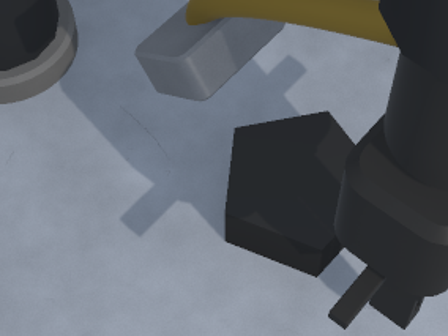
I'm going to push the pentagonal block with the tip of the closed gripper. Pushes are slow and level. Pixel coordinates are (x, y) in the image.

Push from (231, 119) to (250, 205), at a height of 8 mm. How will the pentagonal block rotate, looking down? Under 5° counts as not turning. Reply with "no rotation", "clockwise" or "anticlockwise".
anticlockwise
